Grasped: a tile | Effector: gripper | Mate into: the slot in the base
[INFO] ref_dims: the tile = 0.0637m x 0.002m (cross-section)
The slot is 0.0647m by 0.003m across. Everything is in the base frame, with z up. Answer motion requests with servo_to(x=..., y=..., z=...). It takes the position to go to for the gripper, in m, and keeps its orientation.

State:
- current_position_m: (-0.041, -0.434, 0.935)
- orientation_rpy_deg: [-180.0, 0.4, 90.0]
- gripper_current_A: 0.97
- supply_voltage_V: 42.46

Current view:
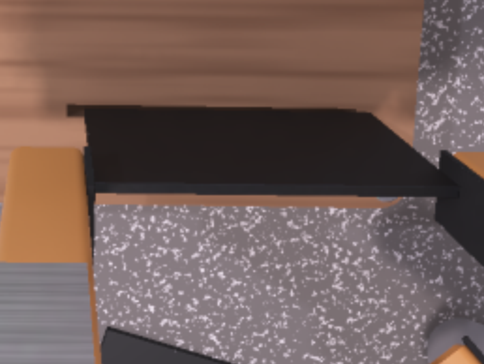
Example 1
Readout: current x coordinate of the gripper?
-0.041 m

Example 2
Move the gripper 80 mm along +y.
servo_to(x=-0.041, y=-0.354, z=0.935)
